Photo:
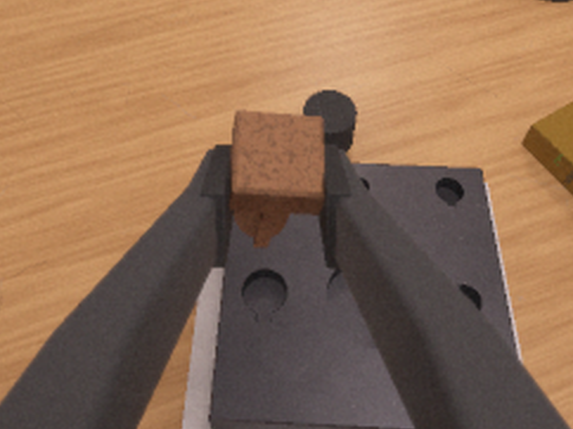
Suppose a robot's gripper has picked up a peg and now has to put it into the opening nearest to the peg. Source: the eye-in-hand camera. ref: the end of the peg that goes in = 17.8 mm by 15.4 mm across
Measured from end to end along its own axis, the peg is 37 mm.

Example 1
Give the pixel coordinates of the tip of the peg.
(260, 212)
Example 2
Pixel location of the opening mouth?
(264, 290)
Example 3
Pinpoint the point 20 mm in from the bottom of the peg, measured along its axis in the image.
(270, 182)
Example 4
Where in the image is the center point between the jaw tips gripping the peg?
(275, 176)
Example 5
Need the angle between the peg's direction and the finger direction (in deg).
48
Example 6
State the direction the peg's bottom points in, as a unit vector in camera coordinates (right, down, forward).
[-0.14, 0.59, 0.80]
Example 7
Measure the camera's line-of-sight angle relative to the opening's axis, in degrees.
21
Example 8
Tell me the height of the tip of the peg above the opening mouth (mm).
73
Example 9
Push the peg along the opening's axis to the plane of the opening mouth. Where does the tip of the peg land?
(264, 306)
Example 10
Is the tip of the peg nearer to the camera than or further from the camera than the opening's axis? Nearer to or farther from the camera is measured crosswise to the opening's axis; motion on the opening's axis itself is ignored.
nearer
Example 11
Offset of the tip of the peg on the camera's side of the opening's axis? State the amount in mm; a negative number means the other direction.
6
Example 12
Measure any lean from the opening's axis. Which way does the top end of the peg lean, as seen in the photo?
Right
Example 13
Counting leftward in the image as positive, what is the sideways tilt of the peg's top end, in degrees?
-8°
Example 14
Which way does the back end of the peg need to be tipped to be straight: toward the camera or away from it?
The back end needs to be tipped away from the camera.
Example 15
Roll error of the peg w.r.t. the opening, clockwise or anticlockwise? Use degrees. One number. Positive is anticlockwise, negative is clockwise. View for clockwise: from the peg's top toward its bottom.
3
